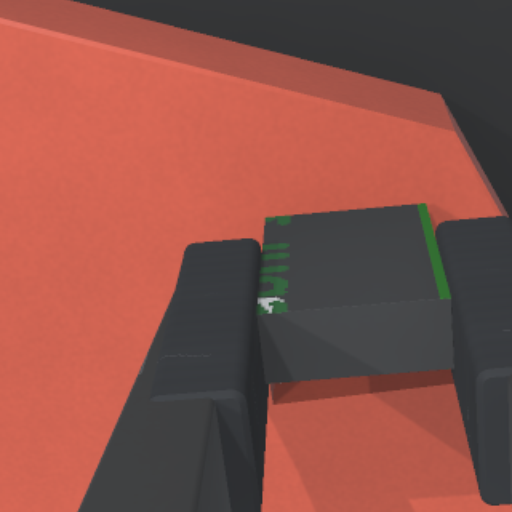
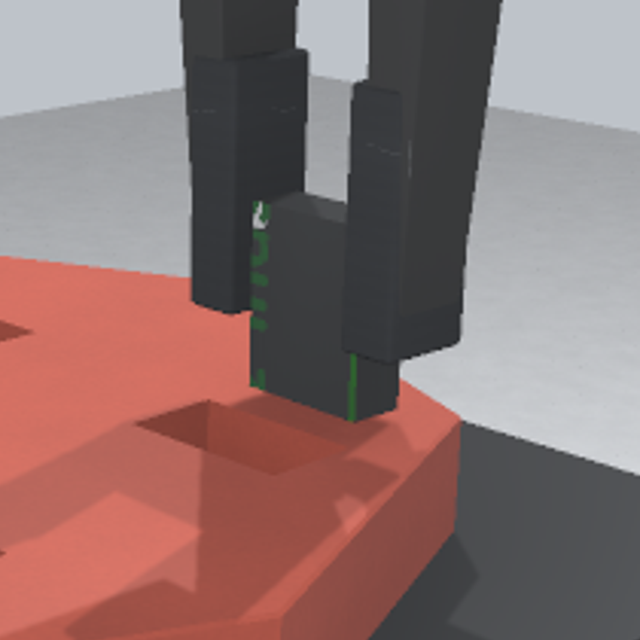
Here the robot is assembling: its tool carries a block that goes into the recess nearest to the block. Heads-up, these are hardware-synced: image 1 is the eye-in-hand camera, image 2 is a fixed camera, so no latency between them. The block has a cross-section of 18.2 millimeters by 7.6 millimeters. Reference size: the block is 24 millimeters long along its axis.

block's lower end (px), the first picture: (348, 240)
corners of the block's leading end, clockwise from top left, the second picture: (249, 386), (292, 373), (397, 409), (354, 423)
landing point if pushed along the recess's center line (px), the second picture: (321, 407)
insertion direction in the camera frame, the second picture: [0.01, 0.93, 0.37]
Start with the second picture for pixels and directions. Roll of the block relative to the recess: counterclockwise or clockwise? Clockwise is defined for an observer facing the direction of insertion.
clockwise
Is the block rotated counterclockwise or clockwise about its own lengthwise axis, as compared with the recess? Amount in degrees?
2 degrees clockwise
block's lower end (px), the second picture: (322, 397)
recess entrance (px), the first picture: (362, 346)
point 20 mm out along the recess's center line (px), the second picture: (242, 273)
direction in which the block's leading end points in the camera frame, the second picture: [0.01, 0.93, 0.37]
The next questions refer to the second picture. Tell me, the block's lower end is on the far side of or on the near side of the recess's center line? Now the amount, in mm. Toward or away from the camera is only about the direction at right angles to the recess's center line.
10.8 mm to the far side
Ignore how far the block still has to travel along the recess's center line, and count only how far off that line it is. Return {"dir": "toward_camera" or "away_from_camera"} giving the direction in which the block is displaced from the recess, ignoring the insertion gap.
{"dir": "away_from_camera"}
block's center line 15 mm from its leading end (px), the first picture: (352, 299)
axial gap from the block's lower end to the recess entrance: 1.4 mm
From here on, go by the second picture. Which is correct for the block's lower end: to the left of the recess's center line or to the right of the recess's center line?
right
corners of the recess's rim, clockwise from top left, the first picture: (256, 310), (456, 285), (466, 382), (273, 404)
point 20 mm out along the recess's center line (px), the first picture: (371, 440)
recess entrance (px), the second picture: (239, 435)
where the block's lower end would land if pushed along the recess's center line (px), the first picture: (347, 236)
